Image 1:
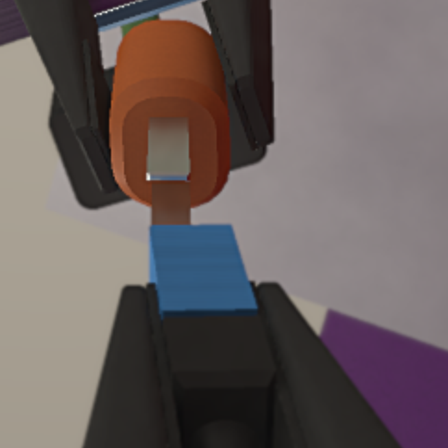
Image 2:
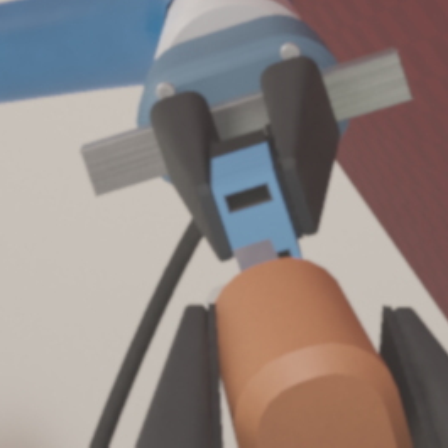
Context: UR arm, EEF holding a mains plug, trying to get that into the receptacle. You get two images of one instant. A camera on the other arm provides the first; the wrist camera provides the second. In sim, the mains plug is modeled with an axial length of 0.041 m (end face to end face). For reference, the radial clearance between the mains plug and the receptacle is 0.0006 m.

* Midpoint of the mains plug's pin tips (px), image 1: [169, 213]
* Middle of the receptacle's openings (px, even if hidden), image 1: [189, 285]
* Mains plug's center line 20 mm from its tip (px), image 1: [169, 137]
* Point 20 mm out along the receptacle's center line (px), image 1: [171, 200]
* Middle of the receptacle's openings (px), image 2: [259, 231]
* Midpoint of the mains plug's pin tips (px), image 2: [262, 282]
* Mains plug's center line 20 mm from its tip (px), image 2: [290, 354]
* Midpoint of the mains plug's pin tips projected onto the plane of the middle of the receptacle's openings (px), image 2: [258, 249]
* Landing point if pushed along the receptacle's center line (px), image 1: [180, 265]
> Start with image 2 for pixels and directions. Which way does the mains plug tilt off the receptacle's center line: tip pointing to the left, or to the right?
Left
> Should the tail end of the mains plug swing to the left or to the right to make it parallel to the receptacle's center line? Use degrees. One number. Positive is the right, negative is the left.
-7
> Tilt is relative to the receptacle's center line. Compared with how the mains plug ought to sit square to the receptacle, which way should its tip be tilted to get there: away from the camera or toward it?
Away from the camera
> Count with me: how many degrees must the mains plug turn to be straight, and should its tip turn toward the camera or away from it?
2 degrees, away from the camera.
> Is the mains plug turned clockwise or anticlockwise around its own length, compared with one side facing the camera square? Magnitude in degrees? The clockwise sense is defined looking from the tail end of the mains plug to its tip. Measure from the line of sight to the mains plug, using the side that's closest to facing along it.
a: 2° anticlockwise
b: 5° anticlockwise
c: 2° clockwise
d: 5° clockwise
d
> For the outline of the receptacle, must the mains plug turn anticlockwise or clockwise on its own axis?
Anticlockwise
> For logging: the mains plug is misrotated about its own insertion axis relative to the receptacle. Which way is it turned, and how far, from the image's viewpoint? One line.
clockwise 2 degrees
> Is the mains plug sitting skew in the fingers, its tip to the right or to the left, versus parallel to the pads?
Left
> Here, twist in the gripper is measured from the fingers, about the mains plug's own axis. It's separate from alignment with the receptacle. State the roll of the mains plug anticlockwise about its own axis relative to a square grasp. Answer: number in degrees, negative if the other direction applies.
16
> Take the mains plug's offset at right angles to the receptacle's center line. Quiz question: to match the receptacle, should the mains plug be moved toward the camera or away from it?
Toward it
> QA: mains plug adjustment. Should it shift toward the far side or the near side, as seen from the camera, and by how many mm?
Near side, 3.4 mm
